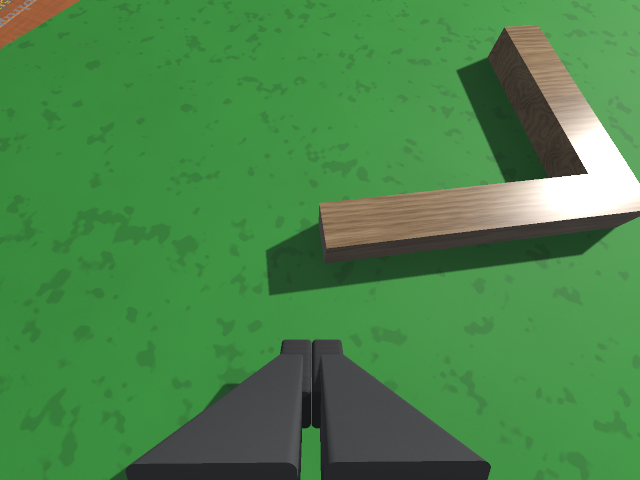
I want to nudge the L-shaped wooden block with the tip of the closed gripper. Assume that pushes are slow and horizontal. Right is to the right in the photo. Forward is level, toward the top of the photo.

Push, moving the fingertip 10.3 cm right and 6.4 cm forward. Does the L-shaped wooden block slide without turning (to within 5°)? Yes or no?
Yes

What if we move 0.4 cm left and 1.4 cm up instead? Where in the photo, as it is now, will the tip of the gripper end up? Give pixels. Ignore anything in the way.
(297, 354)

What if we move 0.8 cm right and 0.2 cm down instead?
(334, 356)
